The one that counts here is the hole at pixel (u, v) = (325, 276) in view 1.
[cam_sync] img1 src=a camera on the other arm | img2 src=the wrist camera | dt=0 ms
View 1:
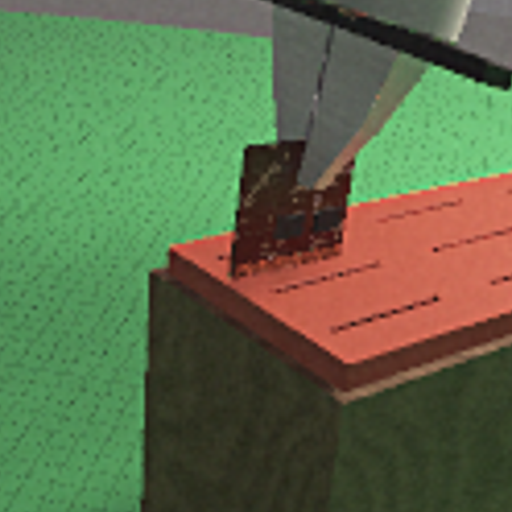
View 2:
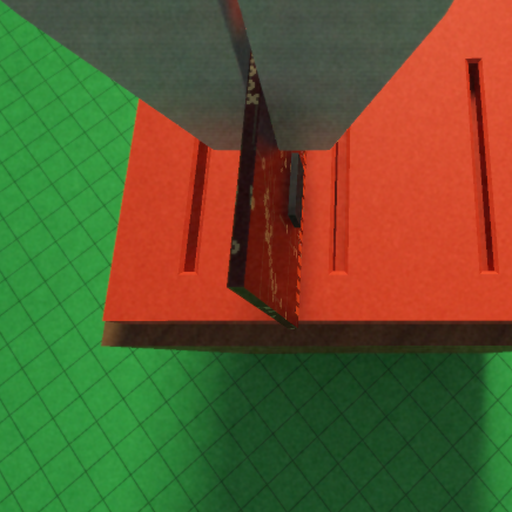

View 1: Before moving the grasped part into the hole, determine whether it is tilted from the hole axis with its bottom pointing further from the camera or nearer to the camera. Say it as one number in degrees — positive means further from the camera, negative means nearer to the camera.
-1
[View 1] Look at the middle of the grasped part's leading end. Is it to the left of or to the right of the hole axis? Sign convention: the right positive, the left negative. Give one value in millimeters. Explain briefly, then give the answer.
Bottom at [285, 266], hole at [325, 276]
Gap along the axis ≈ 2.6 mm
Pushed straight in, it lands at [284, 274]
Its miss has a component of 40.9 px to the left
Scale that way ≈ 3.46 px/mm
Offset = 40.9 / 3.46 = 11.8 mm
Answer: -11.8
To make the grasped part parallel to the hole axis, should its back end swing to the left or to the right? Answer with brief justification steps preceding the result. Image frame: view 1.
Bottom at [285, 266]
30 mm back along its center line: [299, 169]
If it were straight, that would be at [295, 169]
The difference has a component of 4.0 px to the right
At about 3.61 px/mm, that's 4.0 / 3.61 = 1.1 mm
Its back end leans asin(1.1 / 30) = 2° that way, so its bottom points to the left
Answer: Left
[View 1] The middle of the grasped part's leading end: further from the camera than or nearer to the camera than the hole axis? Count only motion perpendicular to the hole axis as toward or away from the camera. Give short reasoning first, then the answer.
View 1: bottom at [285, 266], hole at [325, 276]
View 2: bottom at [299, 207], hole at [340, 159]
Let g be the gap along the axis, d the offset away from view 1's camera, and s the offset to the right in view 1
s ≈ -11.8 mm
In view 1 it looks 1.5 mm out along the axis: 0.91 g + 0.42 d + 0.01 s = 1.5
In view 2 it looks -8.5 mm across the axis (right is positive): -0.59 d + 0.8 s = -8.5
Solving: g = 2.5 mm, d = -1.6 mm
Answer: Nearer
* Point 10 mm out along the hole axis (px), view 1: [329, 245]
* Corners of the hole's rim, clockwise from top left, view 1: [268, 290], [374, 262], [379, 264], [272, 293]
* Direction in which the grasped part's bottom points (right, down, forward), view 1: [-0.14, 0.84, 0.52]
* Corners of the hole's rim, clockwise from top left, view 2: [337, 62], [347, 62], [344, 270], [332, 270]
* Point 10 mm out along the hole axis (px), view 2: [336, 137]
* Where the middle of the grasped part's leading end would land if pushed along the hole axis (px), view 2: [301, 211]
